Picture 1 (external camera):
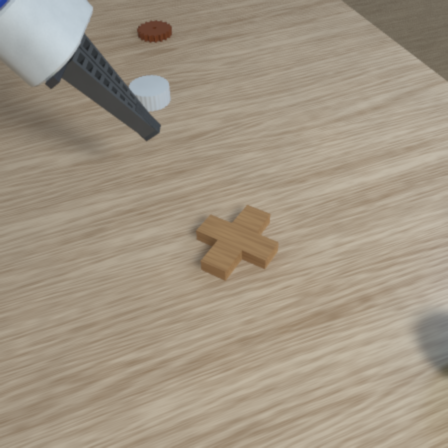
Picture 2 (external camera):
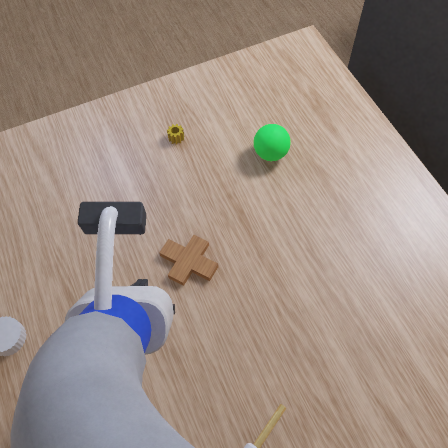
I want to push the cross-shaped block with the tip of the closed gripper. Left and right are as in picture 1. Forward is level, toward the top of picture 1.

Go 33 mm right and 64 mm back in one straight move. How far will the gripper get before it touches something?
All the way
